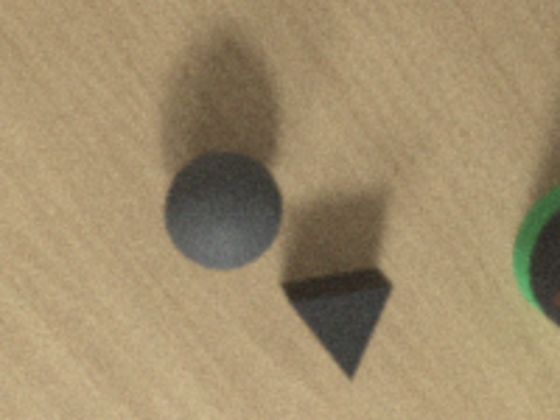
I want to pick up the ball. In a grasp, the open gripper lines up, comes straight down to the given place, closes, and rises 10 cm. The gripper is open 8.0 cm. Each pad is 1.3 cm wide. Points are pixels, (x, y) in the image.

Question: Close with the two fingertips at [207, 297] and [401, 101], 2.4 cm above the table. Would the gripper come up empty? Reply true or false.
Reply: true
